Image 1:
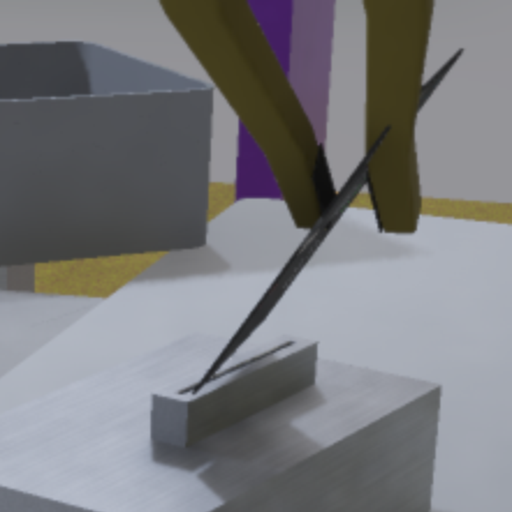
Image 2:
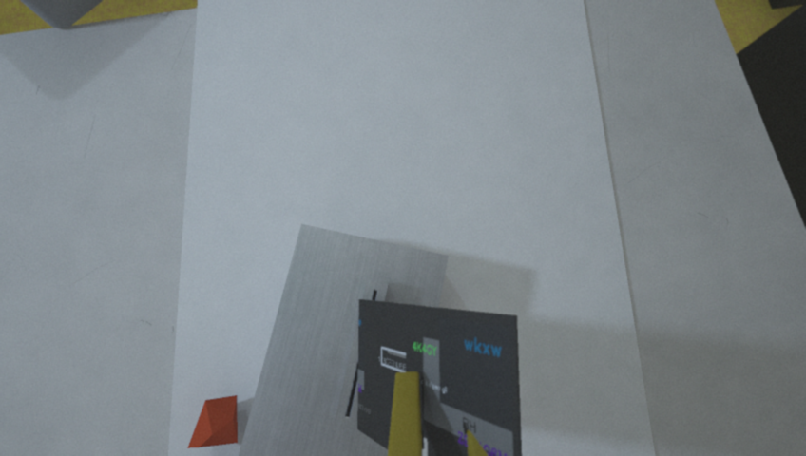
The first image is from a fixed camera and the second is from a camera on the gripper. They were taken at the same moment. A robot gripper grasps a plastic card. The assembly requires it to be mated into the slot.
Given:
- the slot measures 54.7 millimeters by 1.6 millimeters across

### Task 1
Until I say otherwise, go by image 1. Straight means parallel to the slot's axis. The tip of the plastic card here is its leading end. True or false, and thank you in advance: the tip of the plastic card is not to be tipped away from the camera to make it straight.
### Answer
True

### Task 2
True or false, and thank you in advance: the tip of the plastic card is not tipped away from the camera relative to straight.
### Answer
False

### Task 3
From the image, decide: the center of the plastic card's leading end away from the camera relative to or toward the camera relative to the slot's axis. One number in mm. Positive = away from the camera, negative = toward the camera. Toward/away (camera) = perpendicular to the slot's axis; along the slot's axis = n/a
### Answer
-3.7

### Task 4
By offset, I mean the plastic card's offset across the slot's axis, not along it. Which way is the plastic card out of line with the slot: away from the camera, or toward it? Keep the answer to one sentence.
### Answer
It is out of line toward the camera.

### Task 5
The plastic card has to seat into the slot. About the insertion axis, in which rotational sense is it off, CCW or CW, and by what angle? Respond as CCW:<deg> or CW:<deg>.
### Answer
CCW:14

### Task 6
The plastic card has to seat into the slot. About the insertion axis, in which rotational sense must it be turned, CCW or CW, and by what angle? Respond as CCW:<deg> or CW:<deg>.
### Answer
CW:14

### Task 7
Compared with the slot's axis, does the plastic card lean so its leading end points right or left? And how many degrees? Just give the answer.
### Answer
left, 29°

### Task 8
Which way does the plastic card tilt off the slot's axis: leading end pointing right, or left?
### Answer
left
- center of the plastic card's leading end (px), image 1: [229, 355]
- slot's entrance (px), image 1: [238, 366]
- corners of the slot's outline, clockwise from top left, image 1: [177, 392], [288, 341], [294, 342], [183, 393]
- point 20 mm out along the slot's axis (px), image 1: [242, 287]
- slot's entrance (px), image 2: [362, 351]
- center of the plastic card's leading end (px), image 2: [358, 362]
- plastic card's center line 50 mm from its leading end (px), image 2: [431, 390]
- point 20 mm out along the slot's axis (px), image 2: [358, 357]
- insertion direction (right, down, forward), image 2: [-0.04, 0.20, 0.98]
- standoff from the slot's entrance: 3.9 mm
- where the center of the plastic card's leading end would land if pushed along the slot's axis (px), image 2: [359, 361]
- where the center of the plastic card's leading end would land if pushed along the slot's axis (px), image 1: [228, 370]

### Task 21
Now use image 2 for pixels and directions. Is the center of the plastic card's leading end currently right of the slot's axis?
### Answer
no

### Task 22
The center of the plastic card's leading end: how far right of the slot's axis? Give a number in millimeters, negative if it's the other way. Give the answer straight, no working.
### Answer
-1.0
